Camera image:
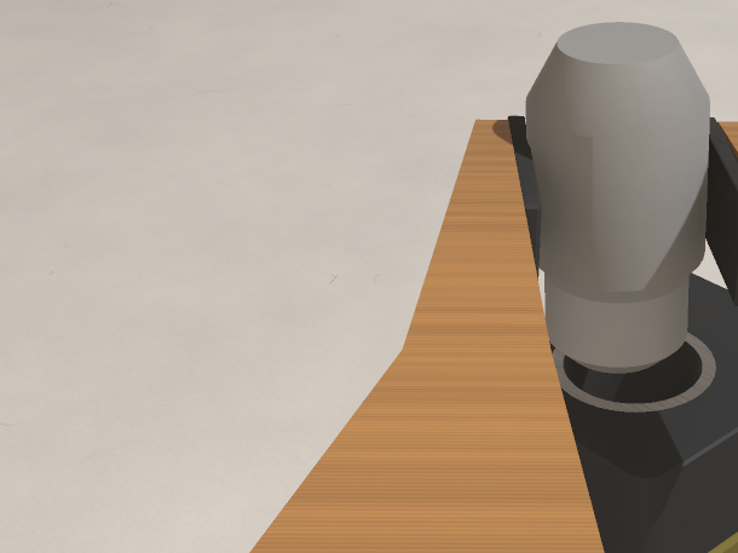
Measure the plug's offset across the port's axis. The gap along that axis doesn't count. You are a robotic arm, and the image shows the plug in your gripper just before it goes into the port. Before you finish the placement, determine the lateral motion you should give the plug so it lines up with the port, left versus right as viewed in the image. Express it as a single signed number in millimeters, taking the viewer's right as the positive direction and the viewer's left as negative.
+2.1 mm
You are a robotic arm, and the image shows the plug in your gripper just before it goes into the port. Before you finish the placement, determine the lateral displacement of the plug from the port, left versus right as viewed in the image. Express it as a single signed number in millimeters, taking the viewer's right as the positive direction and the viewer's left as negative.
-2.1 mm
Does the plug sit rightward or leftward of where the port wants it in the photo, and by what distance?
Leftward, 2.1 mm
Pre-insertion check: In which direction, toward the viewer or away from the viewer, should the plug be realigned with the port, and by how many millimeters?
Away from the viewer, 5.5 mm
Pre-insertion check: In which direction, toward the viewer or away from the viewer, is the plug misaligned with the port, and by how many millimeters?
Toward the viewer, 5.5 mm
